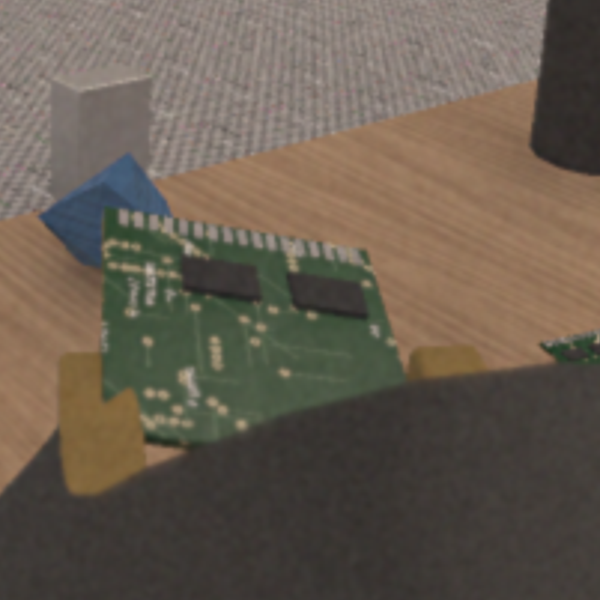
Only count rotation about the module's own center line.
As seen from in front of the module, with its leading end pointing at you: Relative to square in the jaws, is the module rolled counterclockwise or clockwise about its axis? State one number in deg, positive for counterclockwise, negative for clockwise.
10
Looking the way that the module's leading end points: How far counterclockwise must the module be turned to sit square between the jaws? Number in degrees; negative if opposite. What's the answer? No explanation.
10
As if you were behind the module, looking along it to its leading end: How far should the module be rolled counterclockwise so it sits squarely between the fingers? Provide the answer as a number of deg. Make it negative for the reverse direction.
10
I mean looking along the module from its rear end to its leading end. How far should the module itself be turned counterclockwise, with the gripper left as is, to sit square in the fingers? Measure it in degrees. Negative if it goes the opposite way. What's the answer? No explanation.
10
